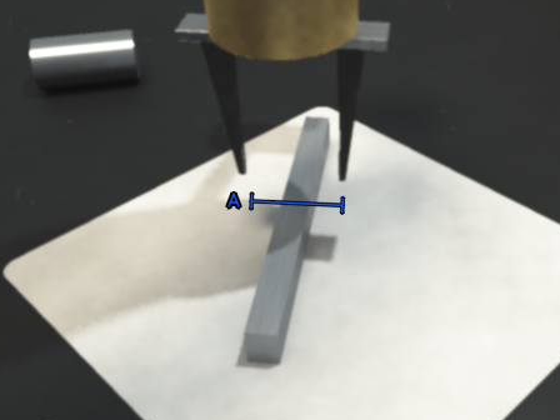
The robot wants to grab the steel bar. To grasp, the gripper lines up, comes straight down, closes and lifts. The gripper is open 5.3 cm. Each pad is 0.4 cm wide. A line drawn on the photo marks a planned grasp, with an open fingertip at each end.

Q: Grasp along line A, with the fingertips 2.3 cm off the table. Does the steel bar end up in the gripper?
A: No
